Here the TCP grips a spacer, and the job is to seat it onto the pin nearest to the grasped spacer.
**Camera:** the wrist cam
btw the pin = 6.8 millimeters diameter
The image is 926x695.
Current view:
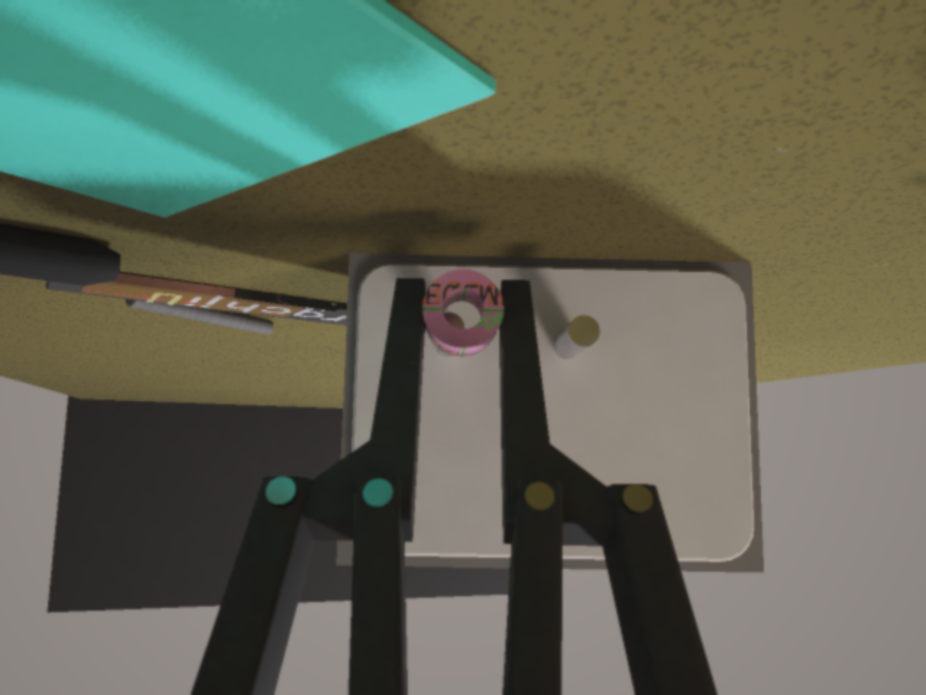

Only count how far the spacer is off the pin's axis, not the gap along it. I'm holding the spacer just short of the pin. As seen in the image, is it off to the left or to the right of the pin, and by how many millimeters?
To the right, 2.6 mm
